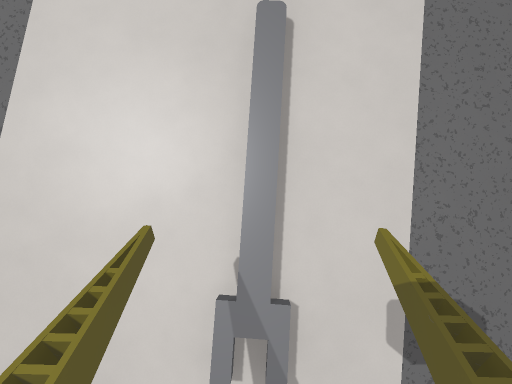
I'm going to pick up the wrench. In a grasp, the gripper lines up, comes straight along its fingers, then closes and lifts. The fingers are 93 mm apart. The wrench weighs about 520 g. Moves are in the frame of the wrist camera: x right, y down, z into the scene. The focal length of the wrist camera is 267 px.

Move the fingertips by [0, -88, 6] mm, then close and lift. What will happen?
The fingers miss it, and close on air.
